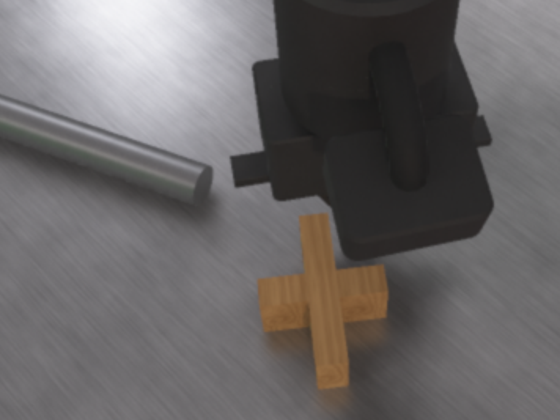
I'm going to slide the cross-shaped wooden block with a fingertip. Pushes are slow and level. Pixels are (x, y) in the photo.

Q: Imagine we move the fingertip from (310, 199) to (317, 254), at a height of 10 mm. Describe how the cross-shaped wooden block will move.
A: It slides along with almost no turn.
